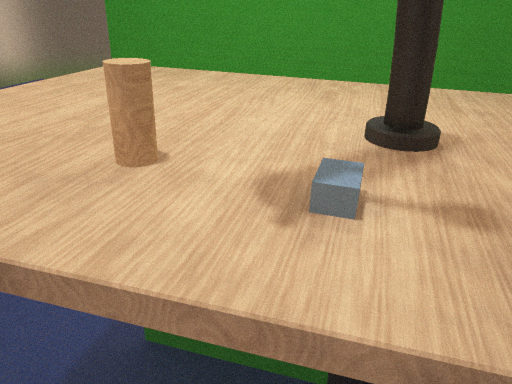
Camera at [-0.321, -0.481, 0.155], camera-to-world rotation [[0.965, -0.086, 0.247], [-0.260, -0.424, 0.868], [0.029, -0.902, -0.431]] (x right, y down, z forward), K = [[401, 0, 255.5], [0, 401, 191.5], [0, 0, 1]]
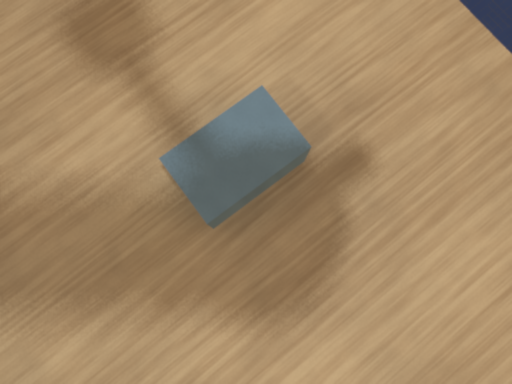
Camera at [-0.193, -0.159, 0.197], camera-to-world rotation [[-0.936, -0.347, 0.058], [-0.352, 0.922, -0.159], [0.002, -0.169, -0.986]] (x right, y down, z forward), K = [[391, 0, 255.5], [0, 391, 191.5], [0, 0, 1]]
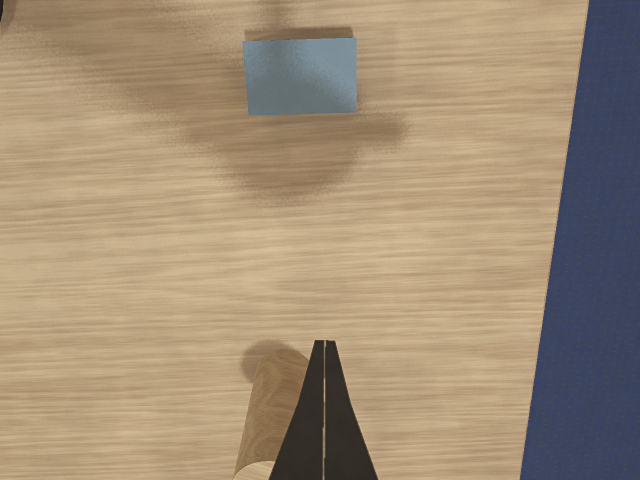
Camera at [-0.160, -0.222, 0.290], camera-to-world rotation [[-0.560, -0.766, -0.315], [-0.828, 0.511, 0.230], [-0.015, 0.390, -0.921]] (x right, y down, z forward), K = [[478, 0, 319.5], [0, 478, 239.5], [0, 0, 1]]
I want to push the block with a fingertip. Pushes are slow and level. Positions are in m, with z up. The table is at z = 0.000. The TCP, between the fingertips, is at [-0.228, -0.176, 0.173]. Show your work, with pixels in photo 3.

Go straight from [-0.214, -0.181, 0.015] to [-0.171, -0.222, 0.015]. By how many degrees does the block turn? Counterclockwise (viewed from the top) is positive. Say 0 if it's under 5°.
Center of mass: [302, 75]
Path: [320, 164] to [338, 57]
Looking along the push, its line passes 0.018 m right of the center of mass.
Pushing on the right turns it counterclockwise.
Answer: 42
